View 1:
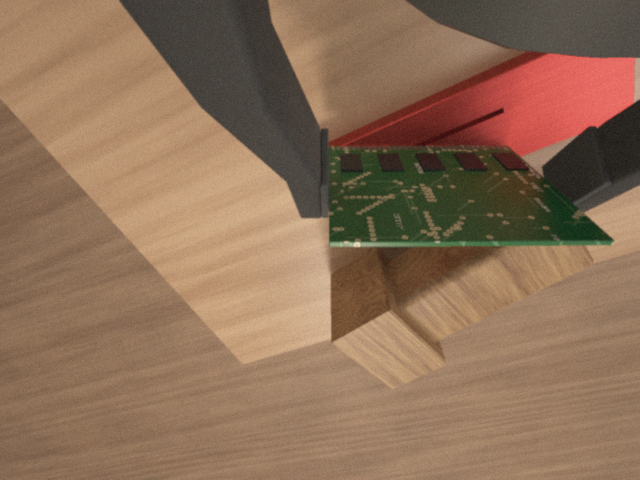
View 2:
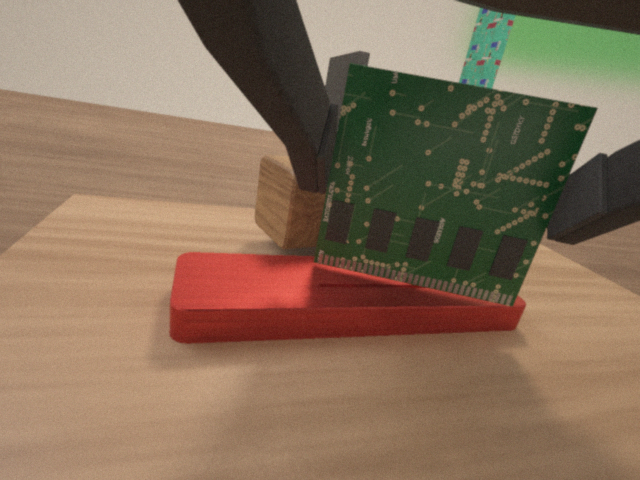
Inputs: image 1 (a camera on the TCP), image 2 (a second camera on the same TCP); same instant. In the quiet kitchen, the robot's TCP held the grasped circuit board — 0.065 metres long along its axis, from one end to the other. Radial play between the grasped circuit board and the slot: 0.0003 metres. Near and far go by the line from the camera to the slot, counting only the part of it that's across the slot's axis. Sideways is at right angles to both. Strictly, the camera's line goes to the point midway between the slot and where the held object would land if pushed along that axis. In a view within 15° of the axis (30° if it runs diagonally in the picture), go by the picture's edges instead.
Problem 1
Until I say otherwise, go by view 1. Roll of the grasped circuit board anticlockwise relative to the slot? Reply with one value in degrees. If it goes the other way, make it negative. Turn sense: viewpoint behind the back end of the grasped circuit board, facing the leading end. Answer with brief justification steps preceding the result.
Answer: Across its leading end, its midline runs from (331, 148) to (503, 147)
Matched to the slot, that would run from (338, 180) to (505, 110)
So it's rolled about 25° clockwise
=> -25
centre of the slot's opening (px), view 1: (412, 148)
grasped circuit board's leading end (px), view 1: (417, 147)
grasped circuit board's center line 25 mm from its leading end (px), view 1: (432, 174)
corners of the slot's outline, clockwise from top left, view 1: (332, 180), (501, 108), (502, 113), (334, 184)
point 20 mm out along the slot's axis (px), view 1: (423, 169)
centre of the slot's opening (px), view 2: (414, 286)
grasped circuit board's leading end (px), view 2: (410, 283)
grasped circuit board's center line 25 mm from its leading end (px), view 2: (430, 216)
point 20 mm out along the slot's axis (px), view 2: (429, 234)
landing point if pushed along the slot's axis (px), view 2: (410, 286)
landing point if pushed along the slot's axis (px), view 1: (416, 146)

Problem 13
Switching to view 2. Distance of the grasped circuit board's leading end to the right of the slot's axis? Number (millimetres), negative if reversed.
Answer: -1.3
